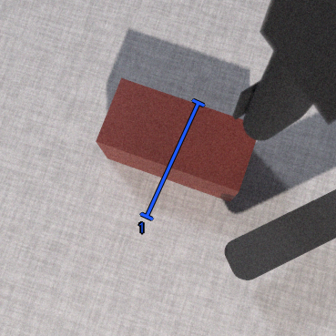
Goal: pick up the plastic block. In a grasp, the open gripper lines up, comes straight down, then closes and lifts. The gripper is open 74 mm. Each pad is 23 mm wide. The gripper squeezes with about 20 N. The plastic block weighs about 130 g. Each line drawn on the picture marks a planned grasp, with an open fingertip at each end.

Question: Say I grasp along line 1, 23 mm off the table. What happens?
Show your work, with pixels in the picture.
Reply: Open fingertips: (146, 216) and (198, 102)
Way in: clear.
The fingers overlap it by 22 mm from their tips.
Width at the pads: 38 mm
Once gripped, the pads press on it head-on.
Weight: about 130 g
Center of mass: (178, 143), 1 mm horizontally from the middle of where it's gripped
The pads can hold that.
Answer: It's held firmly, and lifts cleanly.
